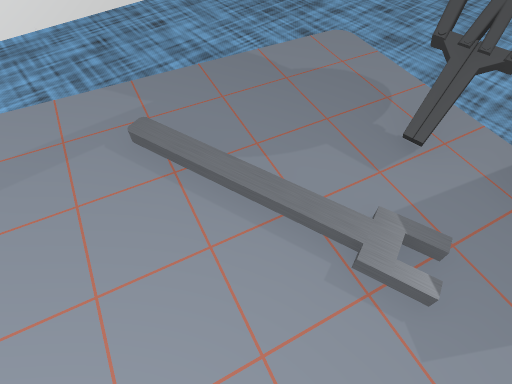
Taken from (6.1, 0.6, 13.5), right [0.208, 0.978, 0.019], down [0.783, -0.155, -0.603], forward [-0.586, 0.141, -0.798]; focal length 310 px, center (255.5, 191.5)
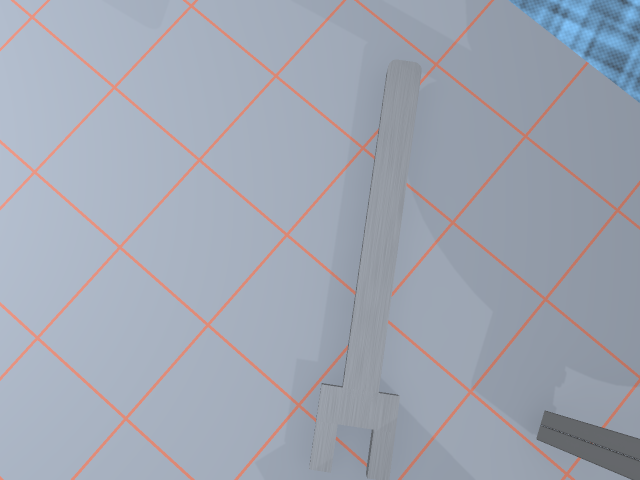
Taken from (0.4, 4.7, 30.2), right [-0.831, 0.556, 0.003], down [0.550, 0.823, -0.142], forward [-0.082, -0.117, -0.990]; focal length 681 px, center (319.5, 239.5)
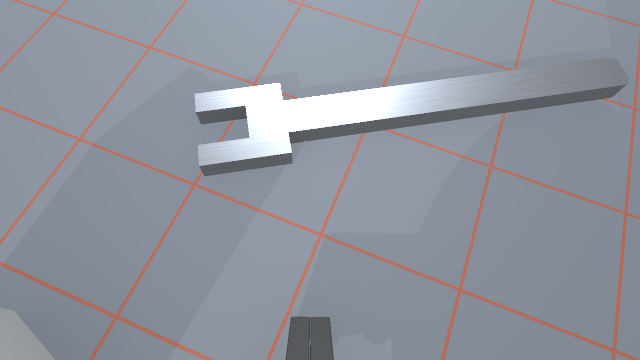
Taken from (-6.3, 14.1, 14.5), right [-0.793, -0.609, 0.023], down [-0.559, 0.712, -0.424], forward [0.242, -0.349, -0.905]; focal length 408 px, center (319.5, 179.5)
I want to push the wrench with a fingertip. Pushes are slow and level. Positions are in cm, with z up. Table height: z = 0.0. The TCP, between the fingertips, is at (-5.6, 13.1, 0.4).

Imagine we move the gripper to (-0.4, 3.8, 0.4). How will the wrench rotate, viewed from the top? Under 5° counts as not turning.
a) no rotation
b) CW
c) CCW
b

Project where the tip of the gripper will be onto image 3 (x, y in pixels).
(349, 73)

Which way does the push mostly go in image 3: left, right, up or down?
up

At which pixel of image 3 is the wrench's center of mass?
(399, 106)

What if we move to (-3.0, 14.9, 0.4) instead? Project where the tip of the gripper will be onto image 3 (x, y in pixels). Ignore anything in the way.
(214, 321)

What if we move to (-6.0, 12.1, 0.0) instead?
(340, 311)
